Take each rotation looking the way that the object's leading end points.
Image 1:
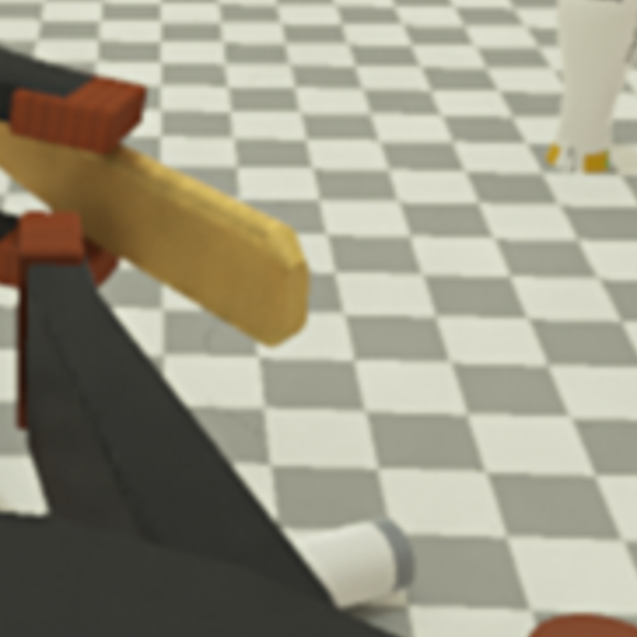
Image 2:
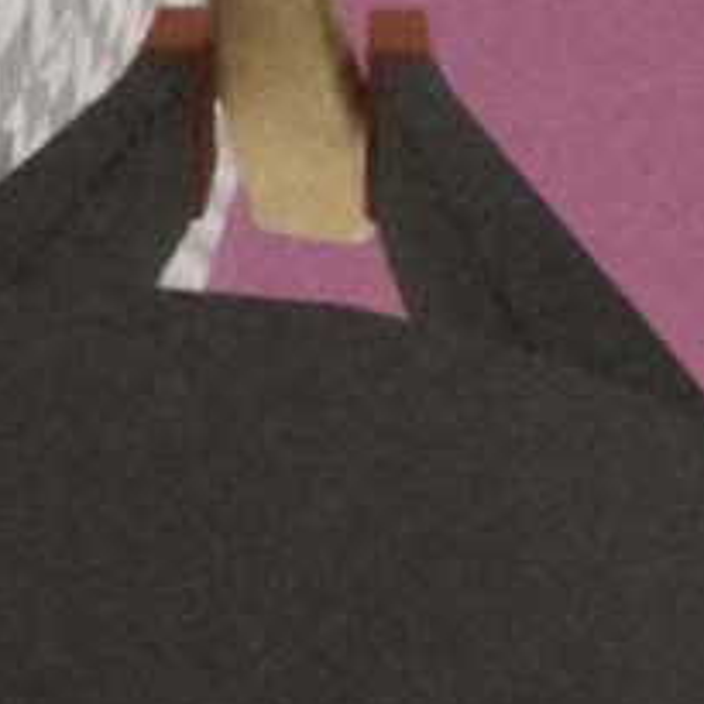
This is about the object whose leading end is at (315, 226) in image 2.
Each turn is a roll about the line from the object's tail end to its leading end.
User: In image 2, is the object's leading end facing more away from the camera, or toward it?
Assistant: Away
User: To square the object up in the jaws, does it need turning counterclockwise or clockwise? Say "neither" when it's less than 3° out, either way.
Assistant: Counterclockwise
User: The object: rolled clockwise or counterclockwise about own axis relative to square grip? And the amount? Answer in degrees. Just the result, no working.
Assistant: Clockwise, 9°
